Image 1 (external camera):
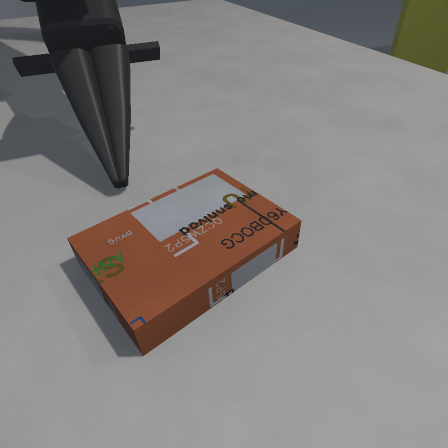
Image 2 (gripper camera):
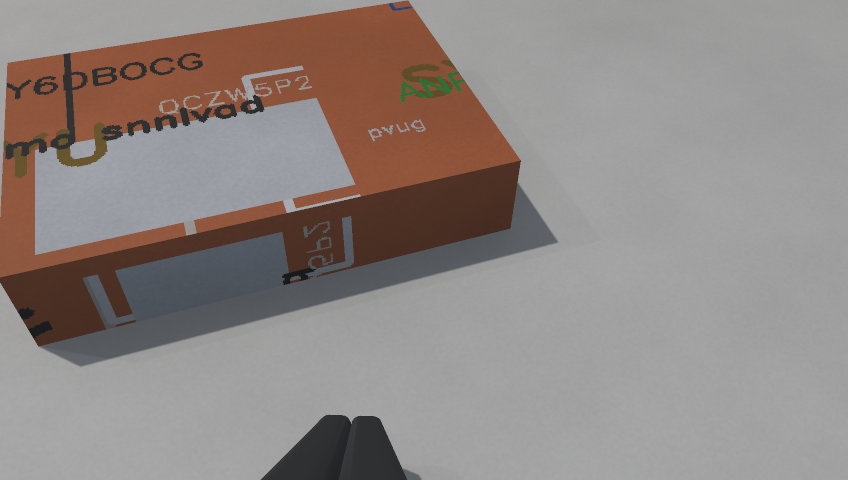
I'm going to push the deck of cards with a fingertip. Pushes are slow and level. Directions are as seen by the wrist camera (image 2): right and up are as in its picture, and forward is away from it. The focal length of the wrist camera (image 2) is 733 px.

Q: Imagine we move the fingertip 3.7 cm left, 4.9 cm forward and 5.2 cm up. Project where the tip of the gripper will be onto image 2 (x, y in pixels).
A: (205, 153)

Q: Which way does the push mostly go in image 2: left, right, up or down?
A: up

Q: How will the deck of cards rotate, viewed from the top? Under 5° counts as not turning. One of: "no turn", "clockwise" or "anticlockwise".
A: clockwise

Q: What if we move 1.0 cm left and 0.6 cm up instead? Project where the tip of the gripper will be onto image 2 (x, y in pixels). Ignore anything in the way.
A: (290, 410)

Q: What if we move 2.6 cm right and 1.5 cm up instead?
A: (515, 352)

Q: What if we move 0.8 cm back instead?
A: (345, 465)
